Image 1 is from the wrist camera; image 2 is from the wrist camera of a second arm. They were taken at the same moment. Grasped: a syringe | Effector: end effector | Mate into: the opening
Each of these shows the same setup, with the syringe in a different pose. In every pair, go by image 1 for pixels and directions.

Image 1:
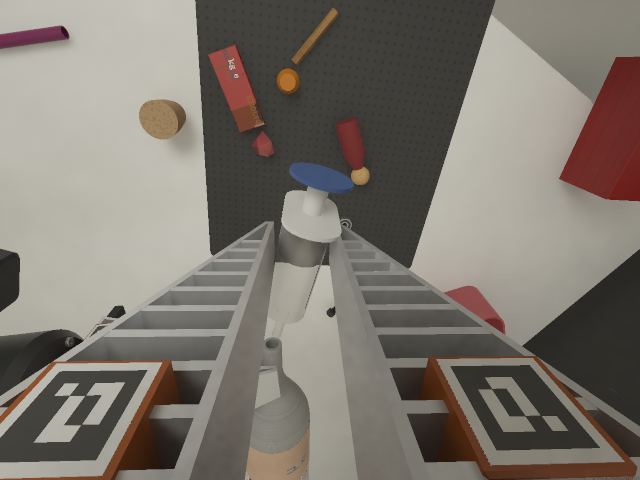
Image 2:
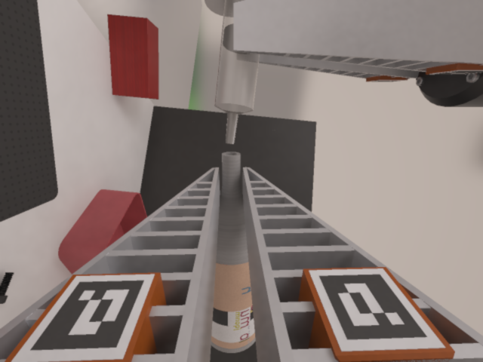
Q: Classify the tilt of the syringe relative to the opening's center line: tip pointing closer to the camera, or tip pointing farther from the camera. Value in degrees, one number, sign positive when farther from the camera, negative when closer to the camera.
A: +7
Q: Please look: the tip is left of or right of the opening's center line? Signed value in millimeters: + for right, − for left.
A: +2.3
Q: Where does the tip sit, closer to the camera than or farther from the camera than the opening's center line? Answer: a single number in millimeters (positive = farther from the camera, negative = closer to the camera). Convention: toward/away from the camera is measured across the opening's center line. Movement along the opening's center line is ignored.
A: +0.7
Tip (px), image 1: (276, 334)
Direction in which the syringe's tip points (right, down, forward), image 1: [-0.26, 0.84, 0.48]

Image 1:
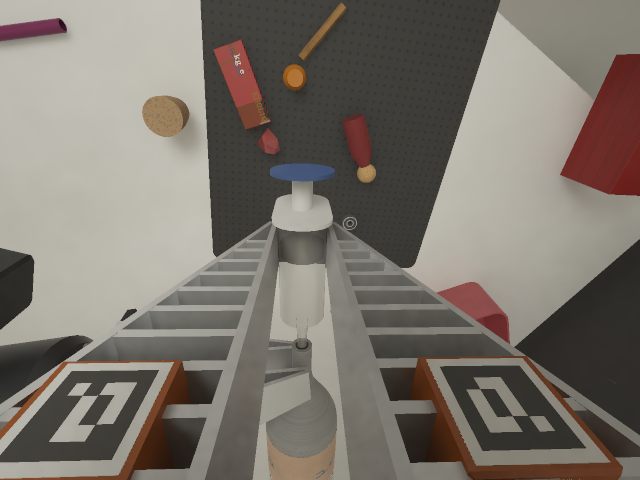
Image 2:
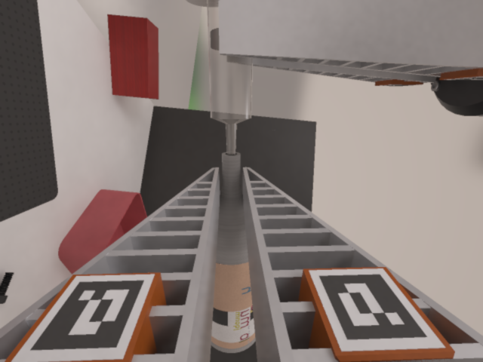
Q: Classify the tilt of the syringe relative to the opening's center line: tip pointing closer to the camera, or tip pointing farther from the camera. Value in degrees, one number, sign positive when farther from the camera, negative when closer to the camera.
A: 0
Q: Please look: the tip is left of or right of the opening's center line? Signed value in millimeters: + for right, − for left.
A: 0.0
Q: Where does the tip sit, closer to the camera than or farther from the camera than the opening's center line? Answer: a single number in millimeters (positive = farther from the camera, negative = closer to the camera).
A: 0.0
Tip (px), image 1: (301, 344)
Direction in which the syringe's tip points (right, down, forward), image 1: [-0.02, 0.91, 0.41]

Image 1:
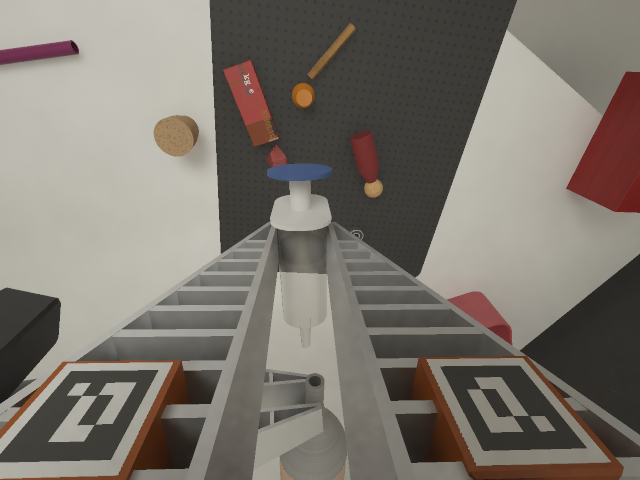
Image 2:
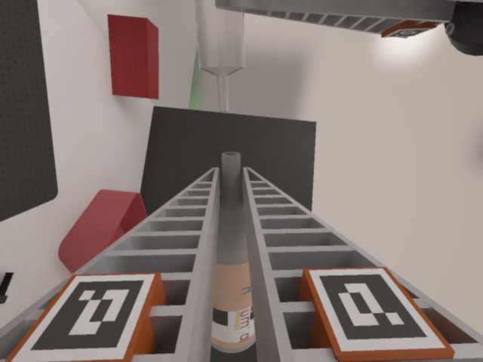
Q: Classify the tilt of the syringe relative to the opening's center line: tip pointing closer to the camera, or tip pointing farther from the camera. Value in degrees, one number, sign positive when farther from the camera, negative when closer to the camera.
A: -2
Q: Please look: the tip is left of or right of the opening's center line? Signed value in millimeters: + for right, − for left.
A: -4.8
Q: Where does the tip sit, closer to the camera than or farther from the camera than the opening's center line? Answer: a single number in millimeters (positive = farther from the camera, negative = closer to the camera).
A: +2.6
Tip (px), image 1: (305, 344)
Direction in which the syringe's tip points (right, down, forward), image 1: [0.02, 0.91, 0.41]

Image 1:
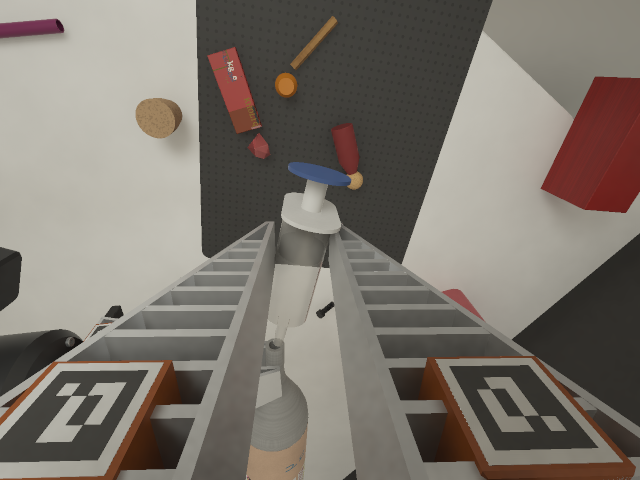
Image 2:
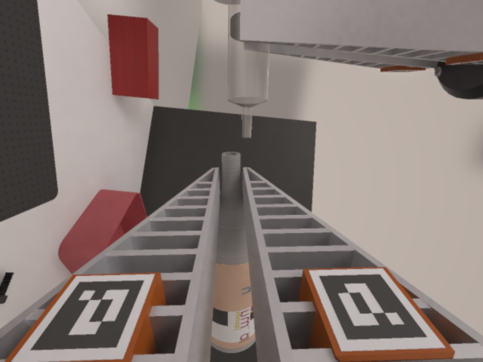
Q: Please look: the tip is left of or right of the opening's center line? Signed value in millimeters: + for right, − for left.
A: +1.3
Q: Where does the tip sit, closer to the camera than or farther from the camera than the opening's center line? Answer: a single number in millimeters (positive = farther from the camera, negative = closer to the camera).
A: -7.9
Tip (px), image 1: (277, 343)
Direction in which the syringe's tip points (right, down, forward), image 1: [-0.24, 0.89, 0.39]

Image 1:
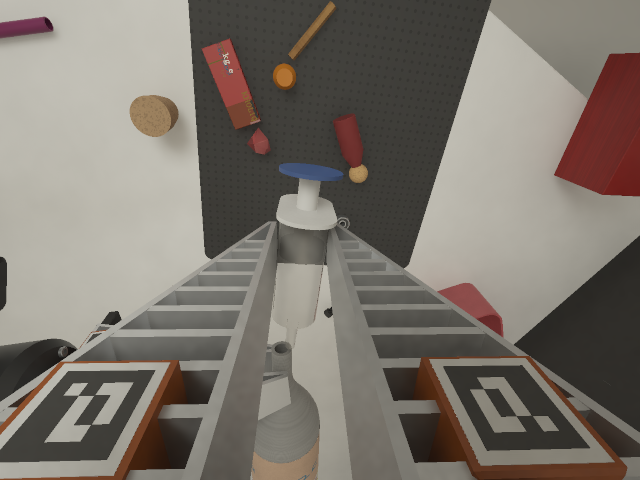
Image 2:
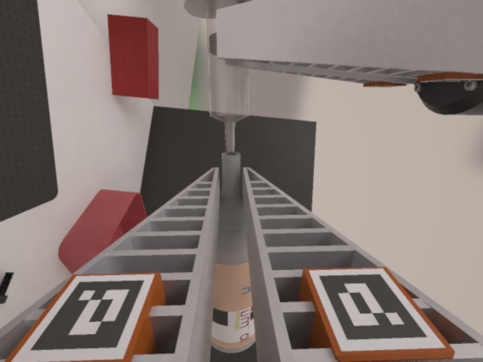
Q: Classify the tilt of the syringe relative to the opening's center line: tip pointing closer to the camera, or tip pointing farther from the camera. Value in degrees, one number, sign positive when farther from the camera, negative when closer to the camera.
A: -1
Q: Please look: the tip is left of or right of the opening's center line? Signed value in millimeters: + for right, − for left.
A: +4.0
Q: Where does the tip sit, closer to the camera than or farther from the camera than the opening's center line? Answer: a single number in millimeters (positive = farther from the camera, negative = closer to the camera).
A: +0.7
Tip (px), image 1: (289, 346)
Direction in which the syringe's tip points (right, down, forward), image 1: [-0.13, 0.92, 0.38]

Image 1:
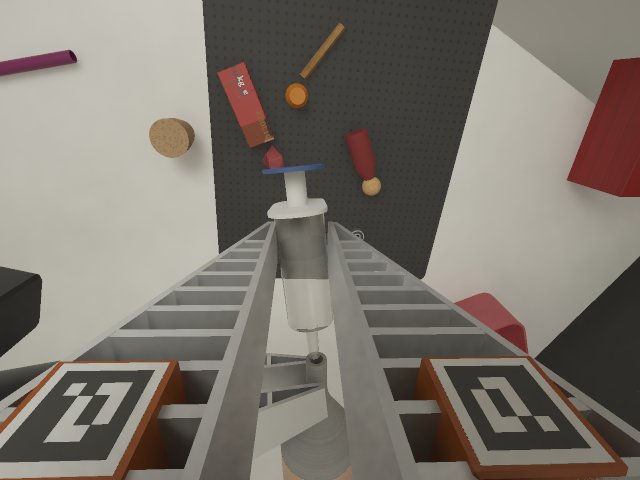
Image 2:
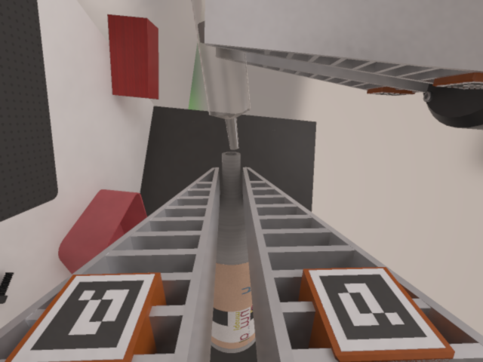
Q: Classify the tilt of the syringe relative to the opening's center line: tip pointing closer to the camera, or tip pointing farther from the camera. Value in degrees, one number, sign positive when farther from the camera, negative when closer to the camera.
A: -7
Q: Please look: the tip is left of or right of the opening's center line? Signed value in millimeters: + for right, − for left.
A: -0.8
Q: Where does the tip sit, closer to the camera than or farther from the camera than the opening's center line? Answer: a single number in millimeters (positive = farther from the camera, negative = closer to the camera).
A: -1.8
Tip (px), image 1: (314, 356)
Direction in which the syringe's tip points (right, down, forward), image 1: [0.10, 0.96, 0.25]
